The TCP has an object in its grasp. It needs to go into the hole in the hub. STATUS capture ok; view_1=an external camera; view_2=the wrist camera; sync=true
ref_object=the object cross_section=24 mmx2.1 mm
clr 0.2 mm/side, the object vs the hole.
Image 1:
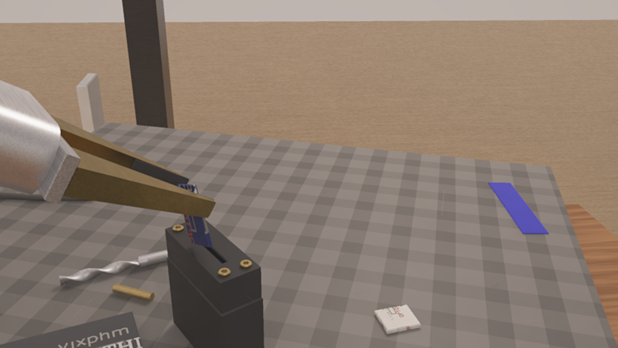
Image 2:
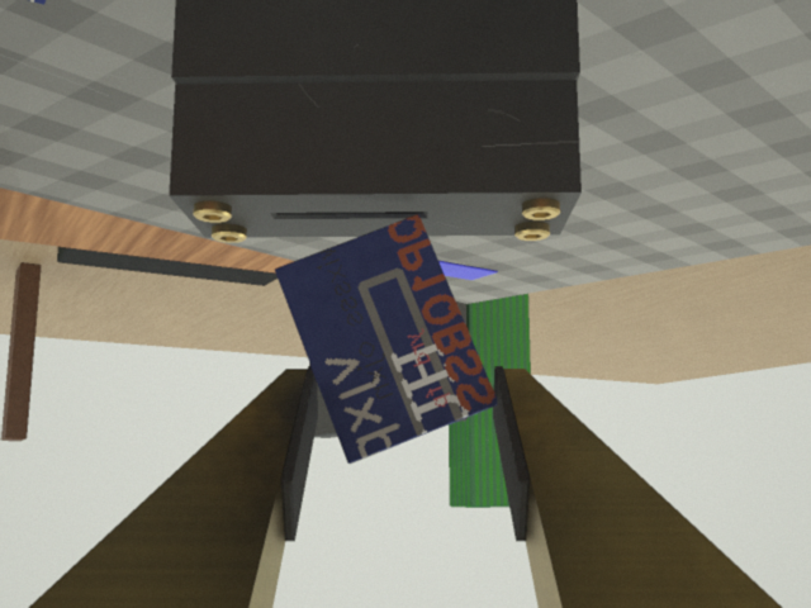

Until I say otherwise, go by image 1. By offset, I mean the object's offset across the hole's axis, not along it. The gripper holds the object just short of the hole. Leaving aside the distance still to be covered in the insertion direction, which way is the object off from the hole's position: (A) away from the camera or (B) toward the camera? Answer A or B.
B

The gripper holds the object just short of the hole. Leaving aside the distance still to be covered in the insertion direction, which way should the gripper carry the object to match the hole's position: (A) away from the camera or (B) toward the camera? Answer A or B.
A

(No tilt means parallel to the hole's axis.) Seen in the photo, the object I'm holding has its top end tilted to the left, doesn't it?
Yes

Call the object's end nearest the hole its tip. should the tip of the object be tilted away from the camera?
yes

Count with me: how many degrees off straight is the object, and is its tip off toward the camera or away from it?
19 degrees, toward the camera.

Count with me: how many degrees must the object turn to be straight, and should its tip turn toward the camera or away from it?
19 degrees, away from the camera.

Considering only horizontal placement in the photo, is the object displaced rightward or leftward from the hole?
It's displaced leftward.

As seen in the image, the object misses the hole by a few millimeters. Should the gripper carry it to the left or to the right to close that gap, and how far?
To the right, 5.7 mm
